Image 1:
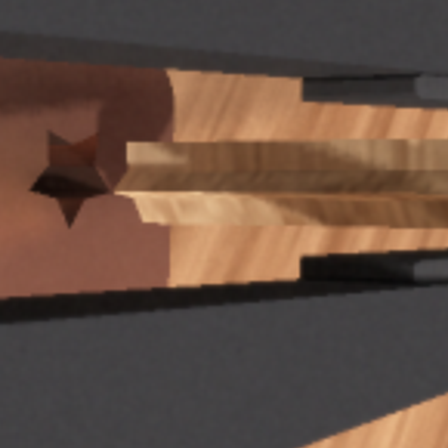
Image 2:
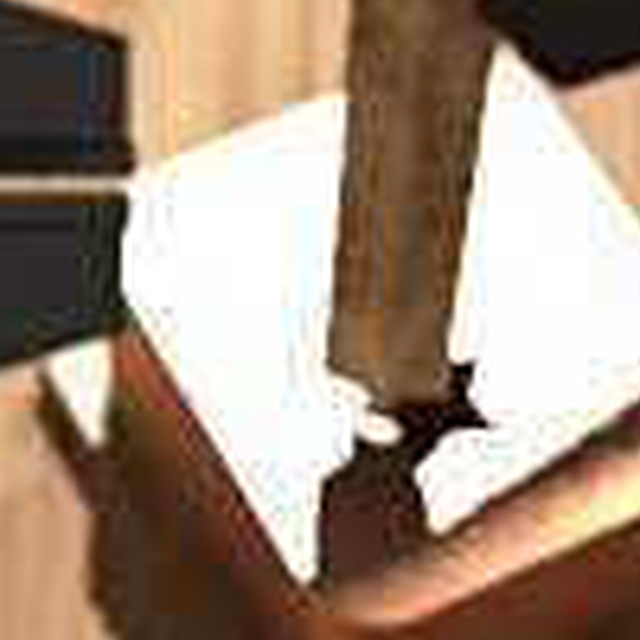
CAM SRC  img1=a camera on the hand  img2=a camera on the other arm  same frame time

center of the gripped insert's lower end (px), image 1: (145, 179)
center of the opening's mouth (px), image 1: (71, 174)
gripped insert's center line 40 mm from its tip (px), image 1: (395, 179)
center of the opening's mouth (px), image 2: (429, 401)
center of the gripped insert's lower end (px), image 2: (384, 368)
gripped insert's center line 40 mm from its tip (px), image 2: (420, 66)
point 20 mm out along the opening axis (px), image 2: (448, 267)
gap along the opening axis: 8.1 mm
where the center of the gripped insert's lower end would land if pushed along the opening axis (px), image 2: (378, 420)
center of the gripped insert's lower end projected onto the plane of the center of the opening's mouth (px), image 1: (100, 178)

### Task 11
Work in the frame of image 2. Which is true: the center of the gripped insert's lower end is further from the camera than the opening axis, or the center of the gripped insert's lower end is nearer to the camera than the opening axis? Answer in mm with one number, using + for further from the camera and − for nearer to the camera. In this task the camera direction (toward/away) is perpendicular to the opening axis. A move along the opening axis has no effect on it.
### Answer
-2.4

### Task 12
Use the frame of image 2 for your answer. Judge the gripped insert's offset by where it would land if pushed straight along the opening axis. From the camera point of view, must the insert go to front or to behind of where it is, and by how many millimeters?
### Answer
To behind, 2.4 mm

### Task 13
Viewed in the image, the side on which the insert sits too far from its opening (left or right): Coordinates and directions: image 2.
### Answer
Left

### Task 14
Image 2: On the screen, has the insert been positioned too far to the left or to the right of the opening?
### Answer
It has been positioned too far to the left.

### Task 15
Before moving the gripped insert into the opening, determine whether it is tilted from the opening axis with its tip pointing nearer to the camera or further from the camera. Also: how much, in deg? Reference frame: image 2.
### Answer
0°

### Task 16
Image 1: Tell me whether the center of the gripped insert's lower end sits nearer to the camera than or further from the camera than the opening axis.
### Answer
further

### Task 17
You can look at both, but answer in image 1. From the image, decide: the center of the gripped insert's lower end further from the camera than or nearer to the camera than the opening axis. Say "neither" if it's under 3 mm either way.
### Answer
further

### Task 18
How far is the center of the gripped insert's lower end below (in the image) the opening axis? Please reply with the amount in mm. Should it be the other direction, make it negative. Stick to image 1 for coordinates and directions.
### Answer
+0.5
